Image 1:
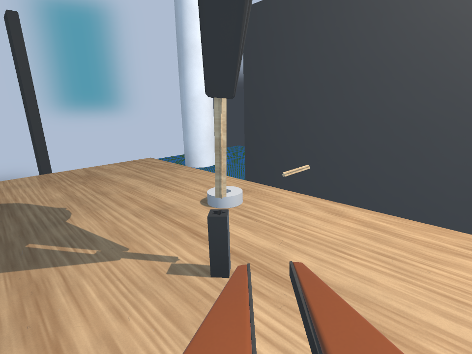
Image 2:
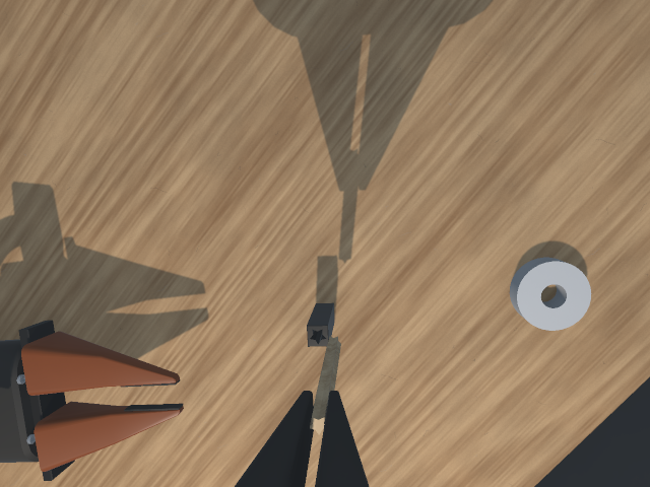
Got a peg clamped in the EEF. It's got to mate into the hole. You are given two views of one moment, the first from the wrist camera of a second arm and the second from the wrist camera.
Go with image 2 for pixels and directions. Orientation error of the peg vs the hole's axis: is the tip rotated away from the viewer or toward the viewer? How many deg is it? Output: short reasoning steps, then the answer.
Tip at (334, 341)
50 mm back along its center line: (325, 389)
If it were straight, that would be at (325, 385)
The difference has a component of 3.9 px away from the viewer
At about 2.27 px/mm, that's 3.9 / 2.27 = 1.7 mm
Its tail end leans asin(1.7 / 50) = 2° that way, so its tip points toward the viewer
=> 2° toward
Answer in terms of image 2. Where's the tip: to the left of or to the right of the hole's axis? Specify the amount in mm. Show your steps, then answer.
Tip at (334, 341), hole at (317, 336)
Gap along the axis ≈ 7.3 mm
Pushed straight in, it lands at (335, 336)
Its miss has a component of 17.0 px to the right
Scale that way ≈ 1.84 px/mm
Offset = 17.0 / 1.84 = 9.2 mm
=> 9.2 mm right
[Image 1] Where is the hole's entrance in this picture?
(218, 212)
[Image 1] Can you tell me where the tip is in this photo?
(220, 196)
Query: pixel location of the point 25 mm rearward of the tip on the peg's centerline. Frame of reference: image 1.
(220, 159)
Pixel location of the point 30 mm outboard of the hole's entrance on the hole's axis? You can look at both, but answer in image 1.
(216, 166)
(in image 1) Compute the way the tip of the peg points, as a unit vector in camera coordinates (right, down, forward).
[-0.01, 0.97, 0.26]
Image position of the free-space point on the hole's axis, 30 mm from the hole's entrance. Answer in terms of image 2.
(310, 358)
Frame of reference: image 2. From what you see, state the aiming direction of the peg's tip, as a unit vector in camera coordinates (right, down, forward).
[0.09, -0.17, 0.98]
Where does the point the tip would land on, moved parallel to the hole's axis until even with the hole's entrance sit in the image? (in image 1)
(220, 207)
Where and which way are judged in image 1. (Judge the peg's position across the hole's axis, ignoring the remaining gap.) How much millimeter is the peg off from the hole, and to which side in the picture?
1.9 mm to the right
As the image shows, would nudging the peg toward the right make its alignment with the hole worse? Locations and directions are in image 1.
Yes
